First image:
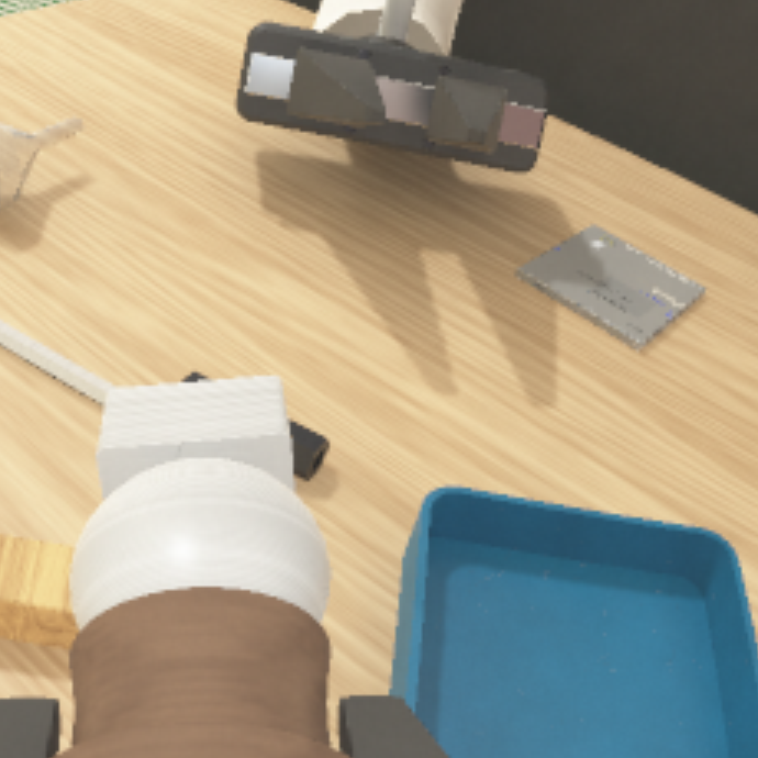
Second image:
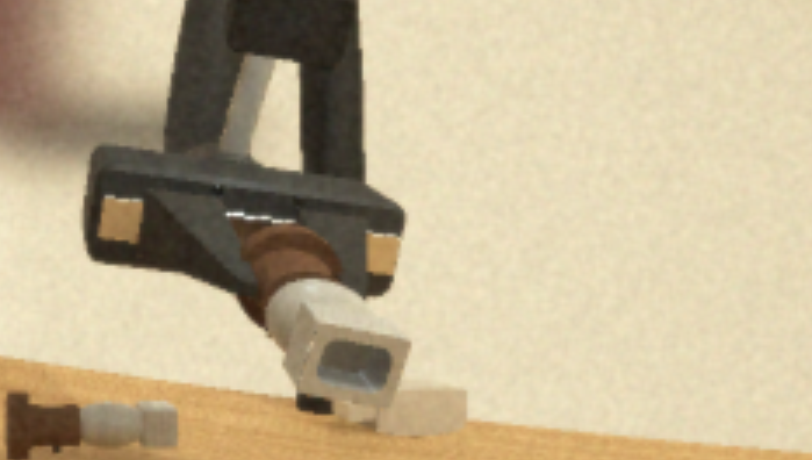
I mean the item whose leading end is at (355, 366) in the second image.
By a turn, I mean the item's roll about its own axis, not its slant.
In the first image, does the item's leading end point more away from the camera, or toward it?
Away
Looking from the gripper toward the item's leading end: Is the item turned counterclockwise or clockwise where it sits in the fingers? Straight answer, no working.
Counterclockwise
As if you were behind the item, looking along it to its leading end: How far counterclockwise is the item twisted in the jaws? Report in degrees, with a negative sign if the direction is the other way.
5
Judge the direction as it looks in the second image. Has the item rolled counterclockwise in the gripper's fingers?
No
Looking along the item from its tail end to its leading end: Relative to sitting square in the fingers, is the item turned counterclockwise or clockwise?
Counterclockwise
